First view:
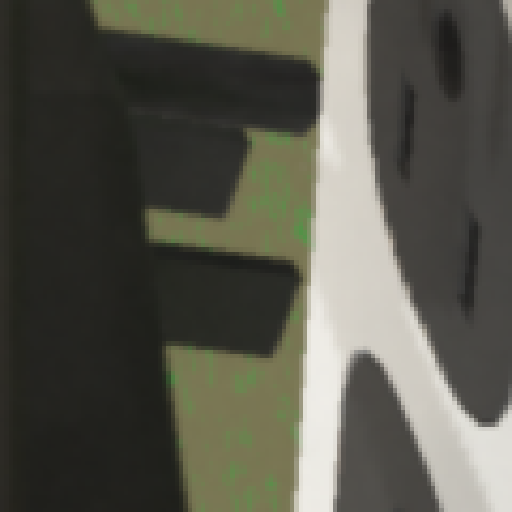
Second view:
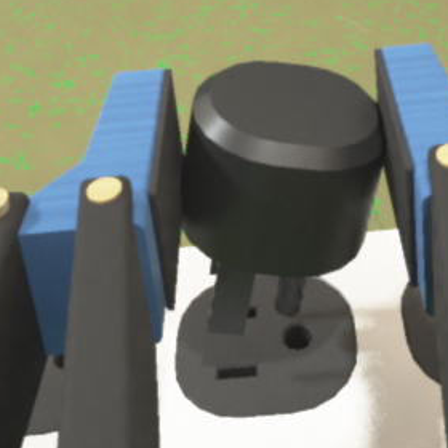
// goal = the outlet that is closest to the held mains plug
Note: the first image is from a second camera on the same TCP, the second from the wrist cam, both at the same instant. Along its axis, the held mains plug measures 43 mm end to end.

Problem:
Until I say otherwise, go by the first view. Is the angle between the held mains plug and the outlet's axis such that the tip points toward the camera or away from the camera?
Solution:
away
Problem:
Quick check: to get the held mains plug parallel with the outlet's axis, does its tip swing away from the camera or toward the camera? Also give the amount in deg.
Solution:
toward, 9°
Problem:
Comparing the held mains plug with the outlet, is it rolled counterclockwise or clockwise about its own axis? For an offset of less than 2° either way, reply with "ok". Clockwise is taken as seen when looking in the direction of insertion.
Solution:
ok
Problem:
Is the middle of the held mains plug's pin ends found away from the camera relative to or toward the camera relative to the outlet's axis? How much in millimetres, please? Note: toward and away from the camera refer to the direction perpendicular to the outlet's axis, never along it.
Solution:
toward, 0.9 mm
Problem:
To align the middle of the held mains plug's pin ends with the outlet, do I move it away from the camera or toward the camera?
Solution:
away
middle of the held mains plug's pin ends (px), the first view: [284, 174]
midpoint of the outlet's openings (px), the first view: [440, 128]
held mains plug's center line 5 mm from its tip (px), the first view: [209, 163]
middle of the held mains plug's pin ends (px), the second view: [254, 305]
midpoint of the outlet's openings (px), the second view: [265, 338]
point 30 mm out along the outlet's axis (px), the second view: [250, 208]
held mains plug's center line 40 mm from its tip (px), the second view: [290, 117]
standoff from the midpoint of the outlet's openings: 10.5 mm
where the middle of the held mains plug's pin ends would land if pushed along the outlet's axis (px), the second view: [259, 348]
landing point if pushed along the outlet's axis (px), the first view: [449, 164]
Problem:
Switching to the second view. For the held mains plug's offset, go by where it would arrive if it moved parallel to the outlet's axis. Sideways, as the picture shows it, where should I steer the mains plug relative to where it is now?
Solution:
Further right
